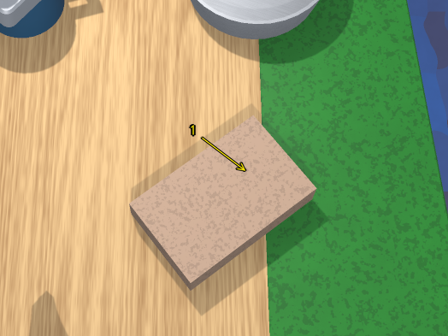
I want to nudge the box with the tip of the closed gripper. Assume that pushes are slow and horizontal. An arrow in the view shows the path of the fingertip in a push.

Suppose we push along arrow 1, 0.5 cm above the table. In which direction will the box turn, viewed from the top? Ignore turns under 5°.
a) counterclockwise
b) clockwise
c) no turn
b
